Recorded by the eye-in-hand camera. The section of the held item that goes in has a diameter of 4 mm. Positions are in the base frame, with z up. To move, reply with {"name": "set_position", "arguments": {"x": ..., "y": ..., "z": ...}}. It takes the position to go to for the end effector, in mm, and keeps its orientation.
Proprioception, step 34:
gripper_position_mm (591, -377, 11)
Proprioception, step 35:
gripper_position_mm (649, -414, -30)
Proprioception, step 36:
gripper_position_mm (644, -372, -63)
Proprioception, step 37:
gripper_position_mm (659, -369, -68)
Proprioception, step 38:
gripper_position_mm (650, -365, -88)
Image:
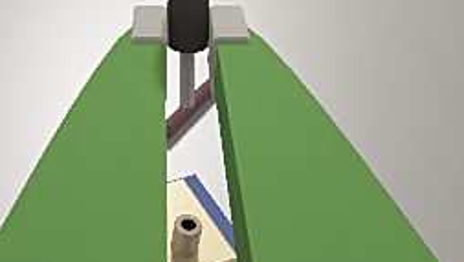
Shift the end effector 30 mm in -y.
{"name": "set_position", "arguments": {"x": 650, "y": -395, "z": -88}}
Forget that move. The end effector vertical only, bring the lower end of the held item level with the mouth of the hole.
{"name": "set_position", "arguments": {"x": 650, "y": -365, "z": -133}}
